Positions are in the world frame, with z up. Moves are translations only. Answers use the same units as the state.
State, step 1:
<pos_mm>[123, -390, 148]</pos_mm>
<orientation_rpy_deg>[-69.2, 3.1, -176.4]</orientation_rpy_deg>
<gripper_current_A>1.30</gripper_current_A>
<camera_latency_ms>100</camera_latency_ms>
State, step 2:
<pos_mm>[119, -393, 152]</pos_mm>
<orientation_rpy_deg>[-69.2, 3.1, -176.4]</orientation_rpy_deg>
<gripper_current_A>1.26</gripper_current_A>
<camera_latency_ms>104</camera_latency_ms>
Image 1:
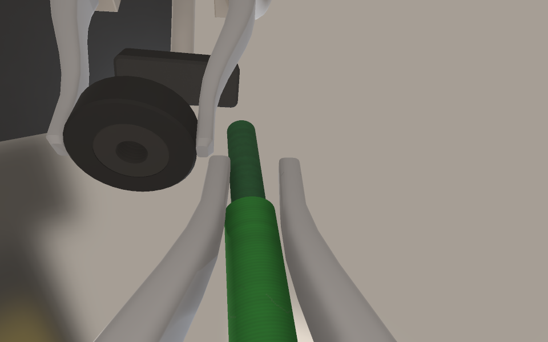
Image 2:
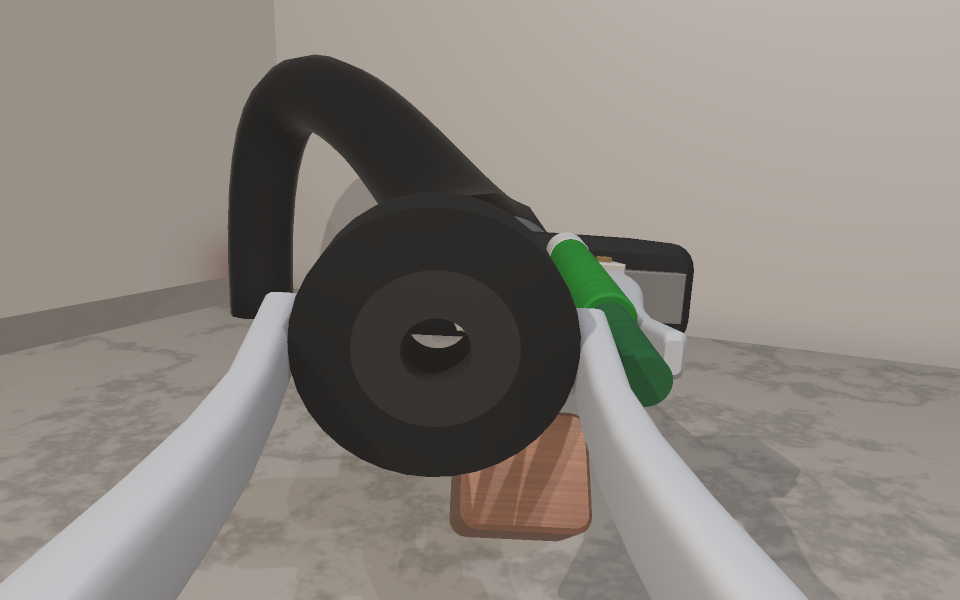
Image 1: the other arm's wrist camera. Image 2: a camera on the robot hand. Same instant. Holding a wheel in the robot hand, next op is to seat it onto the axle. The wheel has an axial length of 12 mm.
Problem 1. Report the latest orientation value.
[-69.2, 3.1, -176.4]
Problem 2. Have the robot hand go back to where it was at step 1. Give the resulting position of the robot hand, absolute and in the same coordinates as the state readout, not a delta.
[123, -390, 148]
